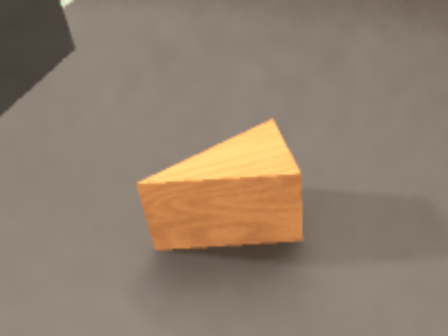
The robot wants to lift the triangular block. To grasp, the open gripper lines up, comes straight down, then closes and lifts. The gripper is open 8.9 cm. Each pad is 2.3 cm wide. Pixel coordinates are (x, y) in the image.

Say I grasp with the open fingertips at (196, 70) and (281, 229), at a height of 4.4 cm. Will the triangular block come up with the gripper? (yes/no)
no
